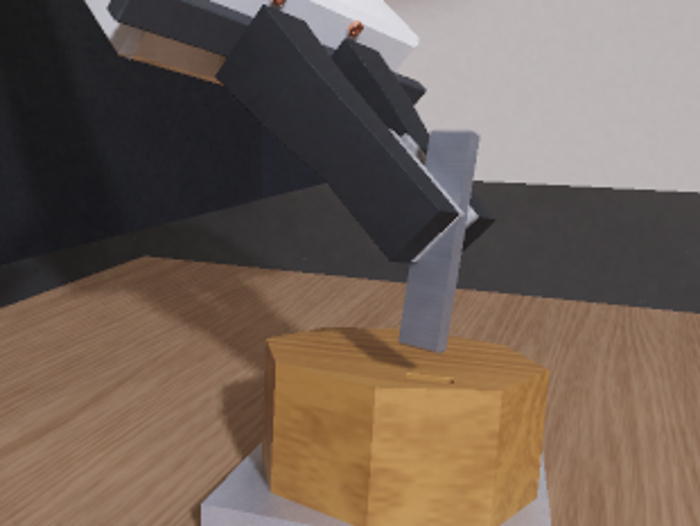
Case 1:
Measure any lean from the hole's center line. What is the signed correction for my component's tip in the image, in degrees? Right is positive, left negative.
5°
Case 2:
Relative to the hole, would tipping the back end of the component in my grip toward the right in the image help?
No
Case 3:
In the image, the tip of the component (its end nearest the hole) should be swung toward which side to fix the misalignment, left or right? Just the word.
right
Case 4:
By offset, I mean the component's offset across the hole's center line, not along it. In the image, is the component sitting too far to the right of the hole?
No
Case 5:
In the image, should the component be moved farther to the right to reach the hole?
Yes
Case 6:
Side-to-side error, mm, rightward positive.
-2 mm
